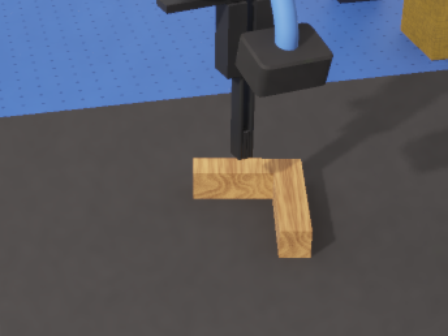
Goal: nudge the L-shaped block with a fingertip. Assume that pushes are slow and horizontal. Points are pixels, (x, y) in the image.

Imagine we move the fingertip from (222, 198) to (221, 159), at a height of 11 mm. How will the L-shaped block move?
It slides, and turns clockwise by about 40° (seen from above).
